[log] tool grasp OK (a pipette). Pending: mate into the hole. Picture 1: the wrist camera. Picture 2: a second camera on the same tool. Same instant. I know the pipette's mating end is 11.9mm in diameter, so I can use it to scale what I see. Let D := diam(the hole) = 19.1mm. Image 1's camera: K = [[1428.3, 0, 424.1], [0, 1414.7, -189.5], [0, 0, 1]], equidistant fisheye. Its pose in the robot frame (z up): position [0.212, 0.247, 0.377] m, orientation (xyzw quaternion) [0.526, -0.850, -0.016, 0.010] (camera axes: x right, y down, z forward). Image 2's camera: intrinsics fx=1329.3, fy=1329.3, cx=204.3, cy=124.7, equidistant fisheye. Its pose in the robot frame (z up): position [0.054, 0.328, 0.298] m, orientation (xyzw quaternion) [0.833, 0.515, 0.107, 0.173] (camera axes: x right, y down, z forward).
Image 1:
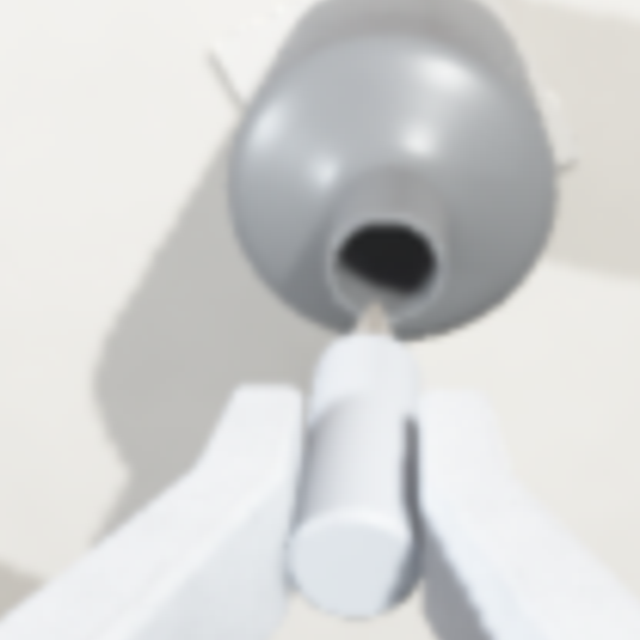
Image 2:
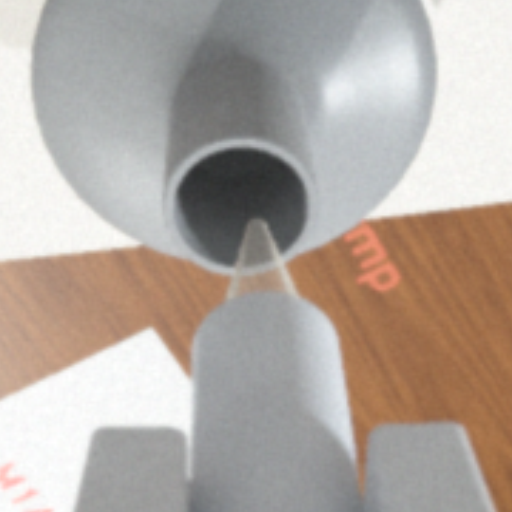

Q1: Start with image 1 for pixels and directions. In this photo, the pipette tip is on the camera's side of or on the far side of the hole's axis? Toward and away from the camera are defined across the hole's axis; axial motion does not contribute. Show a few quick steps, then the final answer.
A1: Image 1: tip at (374, 308), hole at (386, 269)
Image 2: tip at (256, 226), hole at (241, 208)
Let g be the gap along the axis, d the offset away from image 1's camera, and s the offset to the right in image 1
s ≈ -1.5 mm
In image 1 it looks 7.1 mm out along the axis: 0.36 g + 0.93 d + 0.01 s = 7.1
In image 2 it looks 2.5 mm out along the axis: 0.46 g - 0.88 d - 0.13 s = 2.5
Solving: g = 11.3 mm, d = 3.3 mm
=> Far side
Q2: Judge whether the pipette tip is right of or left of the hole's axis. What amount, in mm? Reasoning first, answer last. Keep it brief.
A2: Tip at (374, 308), hole at (386, 269)
Gap along the axis ≈ 11.3 mm
Pushed straight in, it lands at (376, 285)
Its miss has a component of 8.1 px left
Scale that way ≈ 5.54 px/mm
Offset = 8.1 / 5.54 = 1.5 mm
=> Left, 1.5 mm
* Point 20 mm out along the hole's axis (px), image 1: (383, 310)
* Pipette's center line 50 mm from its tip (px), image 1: (364, 438)
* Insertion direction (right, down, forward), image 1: [0.00, -0.04, 1.00]
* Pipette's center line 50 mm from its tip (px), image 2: (272, 462)
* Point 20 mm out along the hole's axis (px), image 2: (245, 280)
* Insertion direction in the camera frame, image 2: [0.00, -0.40, 0.92]
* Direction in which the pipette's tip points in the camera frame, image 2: [0.00, -0.40, 0.92]
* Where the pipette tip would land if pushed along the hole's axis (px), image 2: (253, 188)
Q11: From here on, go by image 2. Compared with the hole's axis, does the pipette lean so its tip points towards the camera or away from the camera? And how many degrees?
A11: 0°
